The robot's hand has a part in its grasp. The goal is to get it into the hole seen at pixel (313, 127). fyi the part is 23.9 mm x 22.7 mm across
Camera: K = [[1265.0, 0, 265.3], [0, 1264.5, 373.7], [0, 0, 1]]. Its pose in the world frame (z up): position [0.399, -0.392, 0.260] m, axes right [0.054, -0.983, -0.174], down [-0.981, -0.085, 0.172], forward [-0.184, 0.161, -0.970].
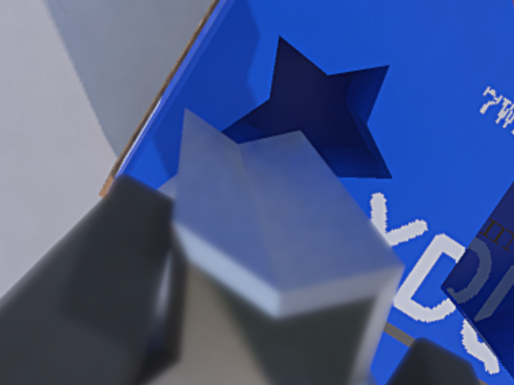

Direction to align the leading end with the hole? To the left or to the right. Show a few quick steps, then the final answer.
Leading end at (227, 196), hole at (313, 127)
Gap along the axis ≈ 11.7 mm
Pushed straight in, it lands at (226, 181)
Its miss has a component of 87.1 px to the left
Scale that way ≈ 7.28 px/mm
Offset = 87.1 / 7.28 = 12.0 mm
Answer: Right
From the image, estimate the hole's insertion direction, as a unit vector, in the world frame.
[0.12, 0.22, -0.97]
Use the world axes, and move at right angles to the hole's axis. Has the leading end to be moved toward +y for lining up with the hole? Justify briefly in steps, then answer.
Move to the right ≈ 12.0 mm, along [0.06, -0.98, -0.21]
Move toward the bottom of the picture ≈ -7.3 mm, along [-0.99, -0.03, -0.13]
y: 12.0 × -0.98 + -7.3 × -0.03 = -11.5 mm
Answer: No
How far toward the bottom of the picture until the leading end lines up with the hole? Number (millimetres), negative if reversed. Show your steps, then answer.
Leading end at (227, 196), hole at (313, 127)
Gap along the axis ≈ 11.7 mm
Pushed straight in, it lands at (226, 181)
Its miss has a component of 53.6 px toward the bottom of the picture
Scale that way ≈ 7.32 px/mm
Offset = 53.6 / 7.32 = 7.3 mm
Answer: -7.3
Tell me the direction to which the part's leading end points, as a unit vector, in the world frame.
[0.10, 0.23, -0.97]
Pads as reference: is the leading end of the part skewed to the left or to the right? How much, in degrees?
0°
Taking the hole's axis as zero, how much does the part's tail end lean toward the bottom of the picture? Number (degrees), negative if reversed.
-1
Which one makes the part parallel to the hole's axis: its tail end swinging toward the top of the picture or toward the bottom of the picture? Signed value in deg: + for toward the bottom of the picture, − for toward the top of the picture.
+1
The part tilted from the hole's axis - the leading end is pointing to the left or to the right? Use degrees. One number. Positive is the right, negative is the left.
-1
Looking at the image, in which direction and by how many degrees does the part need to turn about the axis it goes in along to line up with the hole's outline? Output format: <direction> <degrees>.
clockwise 3
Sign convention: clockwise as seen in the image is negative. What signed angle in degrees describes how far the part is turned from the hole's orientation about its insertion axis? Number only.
3
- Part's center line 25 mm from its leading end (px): (232, 230)
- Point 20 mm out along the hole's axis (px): (325, 147)
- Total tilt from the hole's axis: 2°
